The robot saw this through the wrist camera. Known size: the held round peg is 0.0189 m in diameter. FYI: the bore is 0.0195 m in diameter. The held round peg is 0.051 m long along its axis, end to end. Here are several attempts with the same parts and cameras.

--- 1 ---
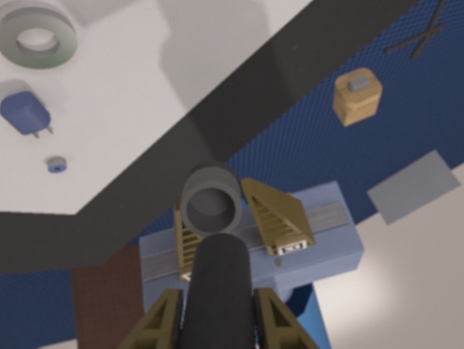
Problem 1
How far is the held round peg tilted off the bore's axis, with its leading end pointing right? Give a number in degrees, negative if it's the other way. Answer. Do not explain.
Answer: +2

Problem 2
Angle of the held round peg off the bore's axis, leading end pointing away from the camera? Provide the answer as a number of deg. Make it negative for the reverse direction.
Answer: +1
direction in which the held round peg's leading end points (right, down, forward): [0.00, -0.21, 0.98]

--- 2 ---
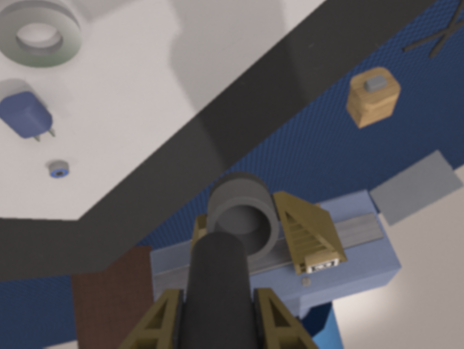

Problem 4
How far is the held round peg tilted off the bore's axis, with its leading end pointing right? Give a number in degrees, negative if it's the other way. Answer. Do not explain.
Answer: 0

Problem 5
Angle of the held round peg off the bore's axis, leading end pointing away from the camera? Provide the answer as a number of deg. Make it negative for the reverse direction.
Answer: 0
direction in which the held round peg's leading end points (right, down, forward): [-0.03, -0.23, 0.97]

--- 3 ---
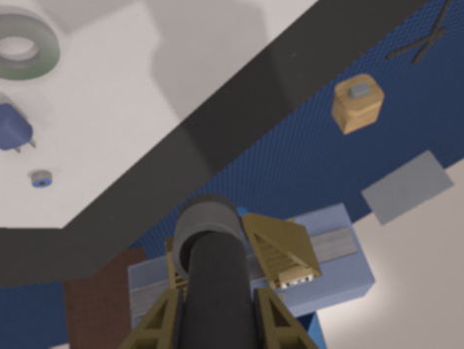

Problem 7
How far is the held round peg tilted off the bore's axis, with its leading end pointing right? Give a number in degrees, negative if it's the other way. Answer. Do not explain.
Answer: +1

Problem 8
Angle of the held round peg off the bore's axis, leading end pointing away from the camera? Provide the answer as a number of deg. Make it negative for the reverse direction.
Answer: 0
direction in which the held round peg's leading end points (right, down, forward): [-0.03, -0.23, 0.97]

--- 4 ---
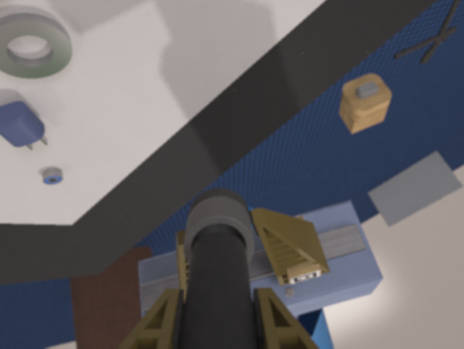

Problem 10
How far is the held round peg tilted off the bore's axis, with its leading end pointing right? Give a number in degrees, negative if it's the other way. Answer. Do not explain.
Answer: 0

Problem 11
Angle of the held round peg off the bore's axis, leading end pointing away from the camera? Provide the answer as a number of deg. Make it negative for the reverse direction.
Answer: 0
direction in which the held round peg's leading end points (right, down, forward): [-0.03, -0.23, 0.97]

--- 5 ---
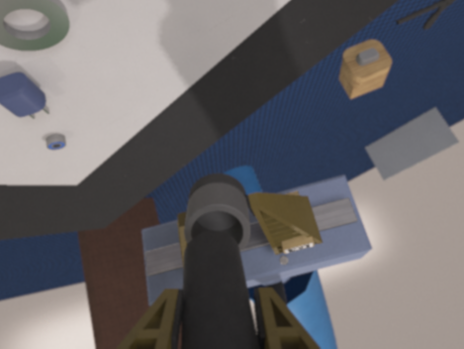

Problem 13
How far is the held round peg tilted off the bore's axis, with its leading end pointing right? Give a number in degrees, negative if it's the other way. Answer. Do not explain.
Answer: -4

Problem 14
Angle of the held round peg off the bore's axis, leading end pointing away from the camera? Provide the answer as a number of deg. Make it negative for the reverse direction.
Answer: +6
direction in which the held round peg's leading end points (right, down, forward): [-0.10, -0.25, 0.96]

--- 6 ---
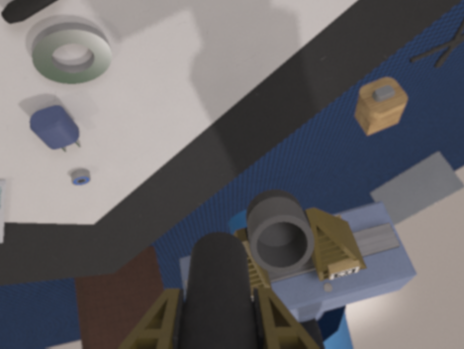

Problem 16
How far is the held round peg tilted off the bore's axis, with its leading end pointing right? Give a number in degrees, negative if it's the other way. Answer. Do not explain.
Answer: 0

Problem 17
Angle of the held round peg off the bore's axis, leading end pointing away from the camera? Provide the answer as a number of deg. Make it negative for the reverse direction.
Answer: 0
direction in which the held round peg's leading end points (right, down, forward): [-0.03, -0.23, 0.97]

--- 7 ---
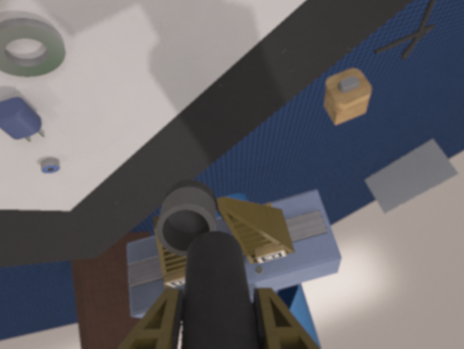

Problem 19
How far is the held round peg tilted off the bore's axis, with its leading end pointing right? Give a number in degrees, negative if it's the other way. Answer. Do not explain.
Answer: -3

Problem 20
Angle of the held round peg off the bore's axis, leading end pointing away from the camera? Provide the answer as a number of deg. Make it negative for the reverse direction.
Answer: +1
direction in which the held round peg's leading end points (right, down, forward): [-0.08, -0.24, 0.97]

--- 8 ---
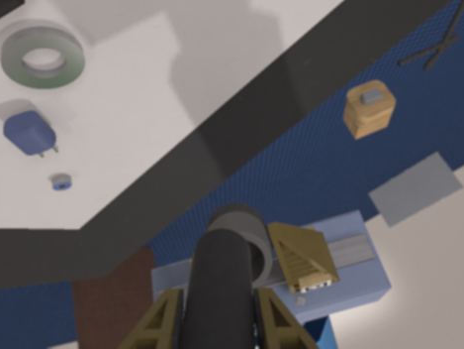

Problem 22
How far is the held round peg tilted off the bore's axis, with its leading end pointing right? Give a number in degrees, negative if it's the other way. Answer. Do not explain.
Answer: +2

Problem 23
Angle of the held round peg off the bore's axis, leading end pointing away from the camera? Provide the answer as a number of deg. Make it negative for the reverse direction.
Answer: -3
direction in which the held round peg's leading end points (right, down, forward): [0.01, -0.29, 0.96]
